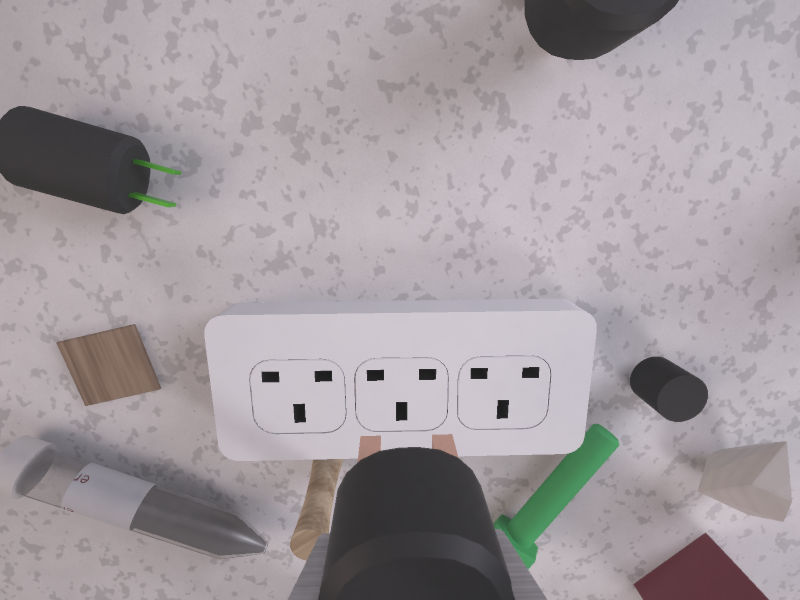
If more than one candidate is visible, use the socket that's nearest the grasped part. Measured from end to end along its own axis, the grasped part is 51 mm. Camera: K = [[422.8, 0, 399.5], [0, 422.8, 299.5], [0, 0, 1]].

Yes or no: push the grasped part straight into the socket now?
Yes. It's lined up and straight, so guide it straight in.
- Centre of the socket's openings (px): [401, 395]
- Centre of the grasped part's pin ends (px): [406, 466]
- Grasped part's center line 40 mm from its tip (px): [414, 578]
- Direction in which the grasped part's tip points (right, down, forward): [-0.03, -0.25, 0.97]

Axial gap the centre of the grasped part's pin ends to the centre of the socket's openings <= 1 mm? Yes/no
No
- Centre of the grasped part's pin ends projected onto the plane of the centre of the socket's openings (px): [401, 395]
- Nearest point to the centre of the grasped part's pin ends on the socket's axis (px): [406, 466]
